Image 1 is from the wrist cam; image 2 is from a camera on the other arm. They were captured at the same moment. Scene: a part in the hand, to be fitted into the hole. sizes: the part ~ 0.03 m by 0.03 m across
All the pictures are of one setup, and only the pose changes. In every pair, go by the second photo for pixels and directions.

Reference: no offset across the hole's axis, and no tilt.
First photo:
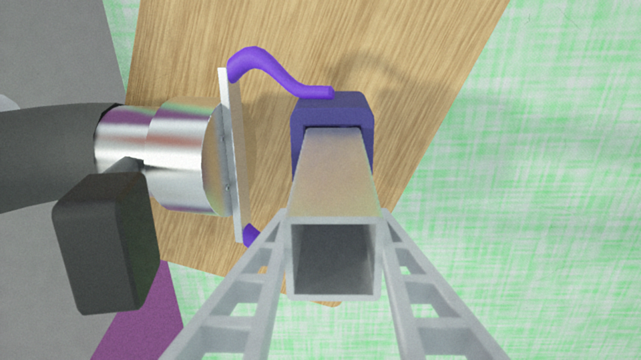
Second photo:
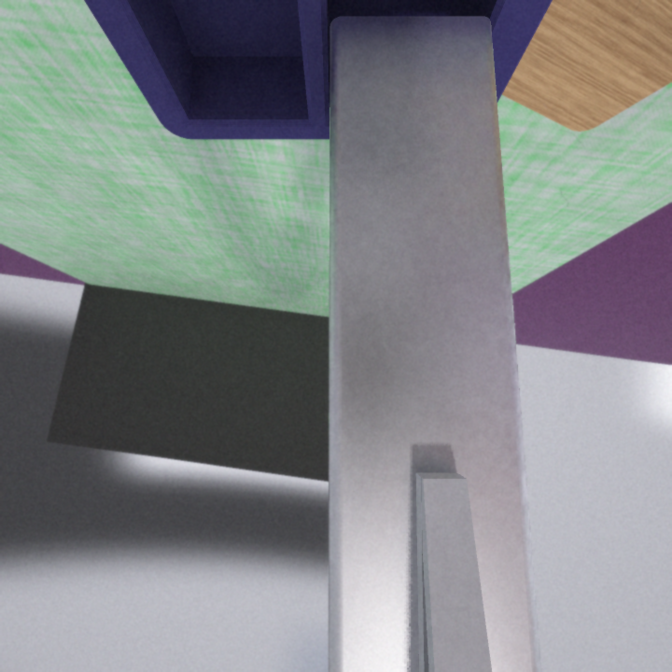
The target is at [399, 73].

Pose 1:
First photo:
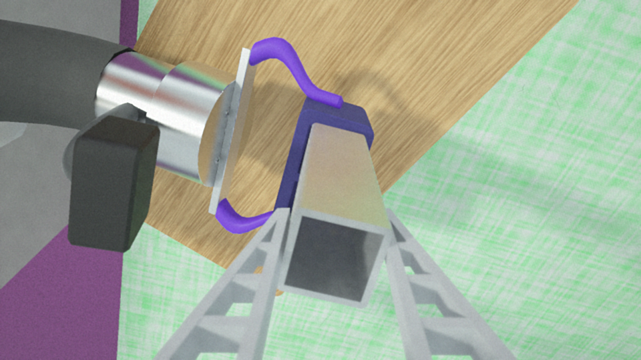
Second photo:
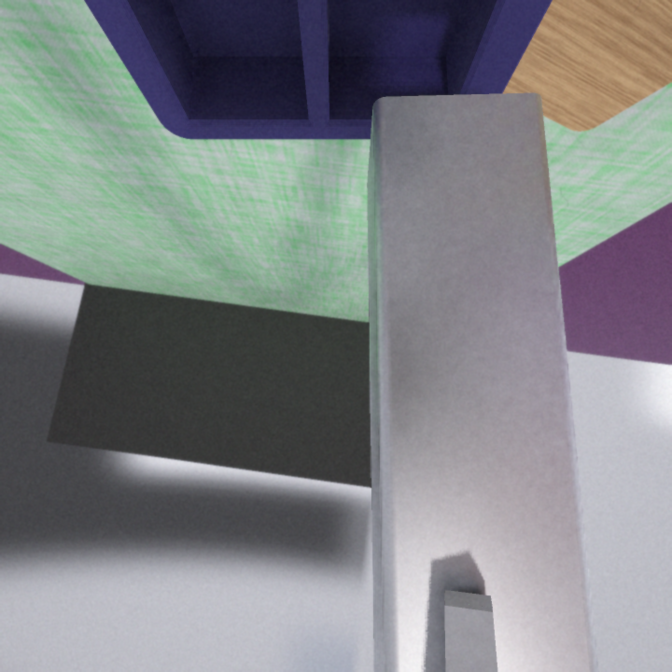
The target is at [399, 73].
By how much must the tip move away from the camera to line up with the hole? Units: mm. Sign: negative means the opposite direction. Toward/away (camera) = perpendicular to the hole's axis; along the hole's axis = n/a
-2.1

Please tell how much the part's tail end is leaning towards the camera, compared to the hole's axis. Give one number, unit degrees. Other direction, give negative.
0

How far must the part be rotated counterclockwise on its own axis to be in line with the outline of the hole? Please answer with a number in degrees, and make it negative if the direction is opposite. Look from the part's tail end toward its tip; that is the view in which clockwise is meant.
-2

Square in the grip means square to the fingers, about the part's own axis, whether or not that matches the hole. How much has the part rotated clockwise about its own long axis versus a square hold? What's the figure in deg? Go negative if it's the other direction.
15

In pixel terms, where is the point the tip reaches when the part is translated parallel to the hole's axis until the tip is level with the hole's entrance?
[436, 74]

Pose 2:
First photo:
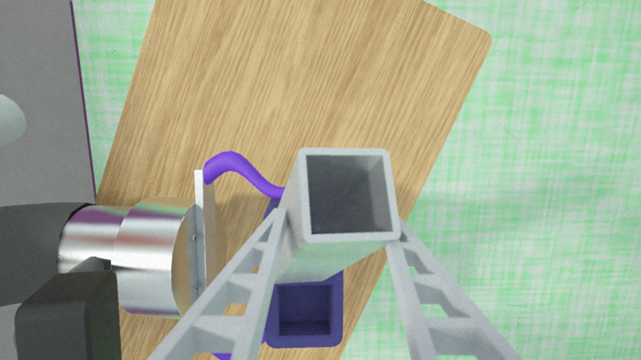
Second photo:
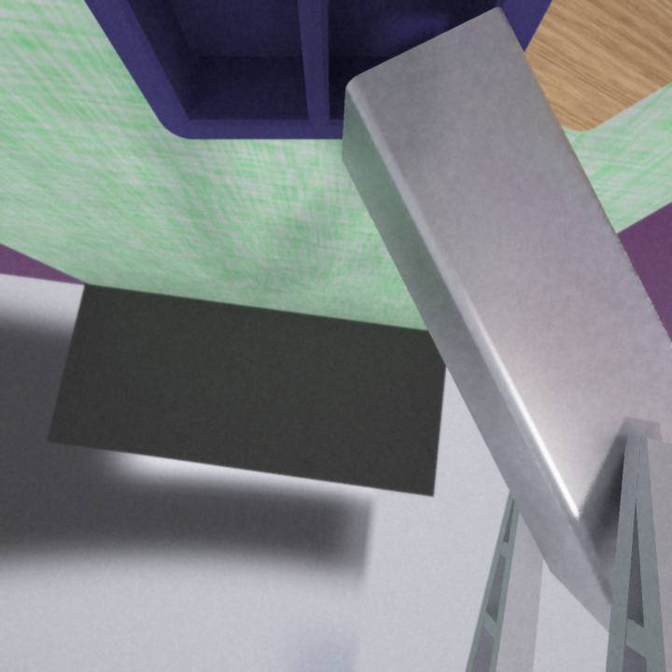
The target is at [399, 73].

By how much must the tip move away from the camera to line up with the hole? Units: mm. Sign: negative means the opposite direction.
4.2

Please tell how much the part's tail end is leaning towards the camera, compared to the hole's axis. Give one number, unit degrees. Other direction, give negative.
-15

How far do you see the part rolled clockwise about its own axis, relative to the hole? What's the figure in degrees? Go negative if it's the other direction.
-1

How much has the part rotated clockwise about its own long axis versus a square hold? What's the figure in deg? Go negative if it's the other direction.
-5

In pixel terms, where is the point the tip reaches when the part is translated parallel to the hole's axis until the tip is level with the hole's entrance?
[407, 56]

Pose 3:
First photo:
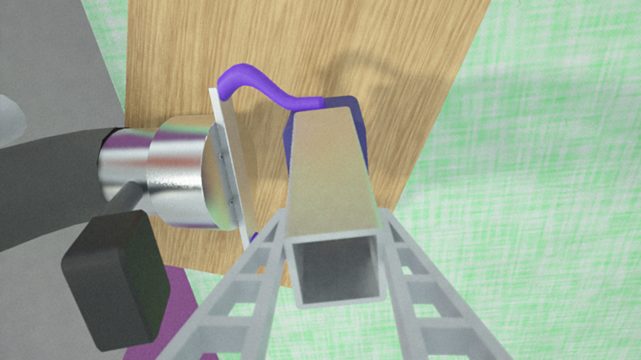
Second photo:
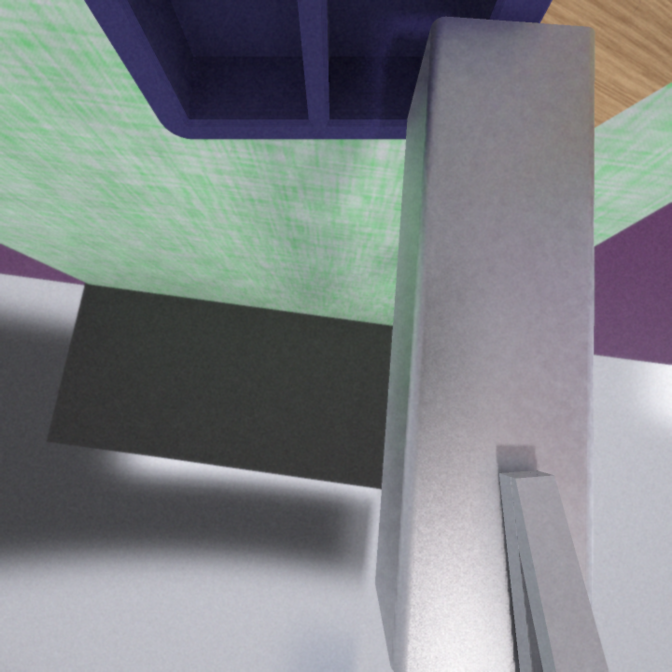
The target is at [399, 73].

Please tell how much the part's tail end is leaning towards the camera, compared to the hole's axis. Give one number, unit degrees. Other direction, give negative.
-1

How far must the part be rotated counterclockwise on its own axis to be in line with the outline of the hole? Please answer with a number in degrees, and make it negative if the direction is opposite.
0

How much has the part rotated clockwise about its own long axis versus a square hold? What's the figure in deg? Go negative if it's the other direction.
-5

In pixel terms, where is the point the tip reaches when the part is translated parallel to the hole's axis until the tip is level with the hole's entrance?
[485, 73]

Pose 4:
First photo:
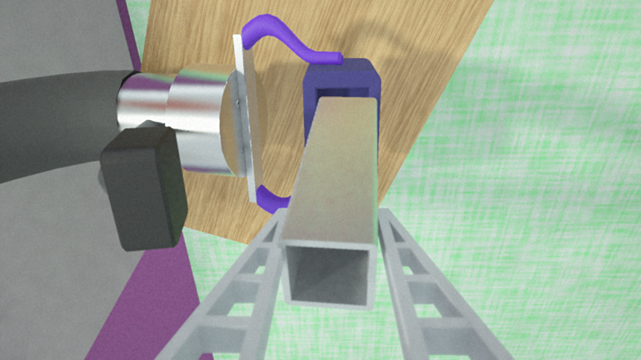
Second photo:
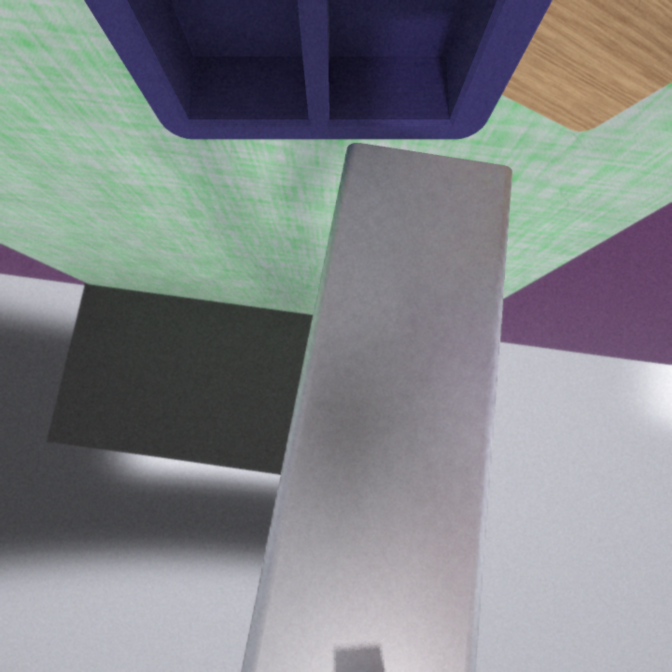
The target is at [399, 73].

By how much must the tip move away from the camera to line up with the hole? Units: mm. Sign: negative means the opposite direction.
-2.4

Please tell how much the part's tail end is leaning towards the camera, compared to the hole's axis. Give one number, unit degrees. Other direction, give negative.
7

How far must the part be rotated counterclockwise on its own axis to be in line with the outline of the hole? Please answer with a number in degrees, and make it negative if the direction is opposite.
0

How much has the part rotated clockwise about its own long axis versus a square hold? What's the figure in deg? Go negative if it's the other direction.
0

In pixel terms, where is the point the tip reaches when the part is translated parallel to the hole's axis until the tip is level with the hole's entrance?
[409, 80]

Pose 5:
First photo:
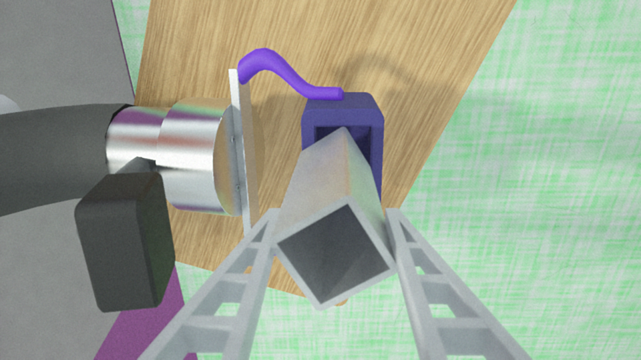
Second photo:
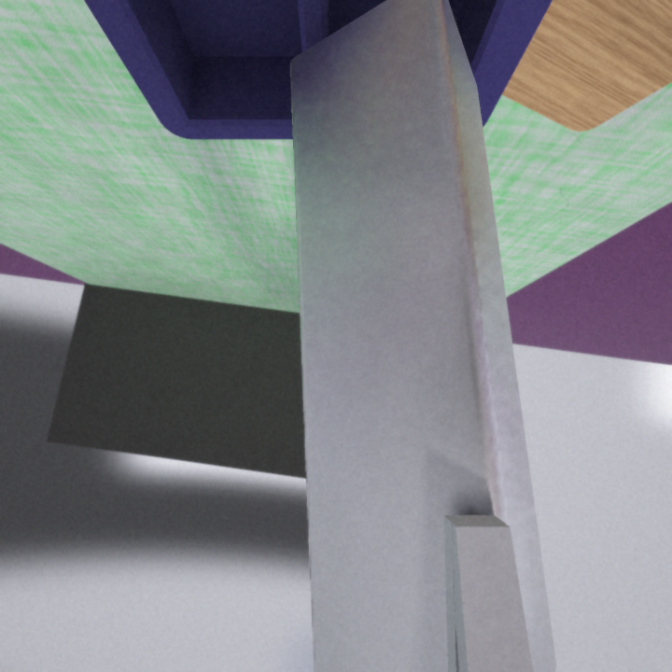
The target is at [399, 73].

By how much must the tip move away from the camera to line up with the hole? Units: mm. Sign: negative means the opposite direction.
5.0

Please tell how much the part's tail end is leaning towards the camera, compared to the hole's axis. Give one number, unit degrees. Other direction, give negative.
0

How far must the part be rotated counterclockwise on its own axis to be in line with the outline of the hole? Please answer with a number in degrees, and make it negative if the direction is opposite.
-31

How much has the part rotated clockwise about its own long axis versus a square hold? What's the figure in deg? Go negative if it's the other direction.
-31

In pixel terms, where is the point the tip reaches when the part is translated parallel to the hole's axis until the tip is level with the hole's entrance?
[387, 55]
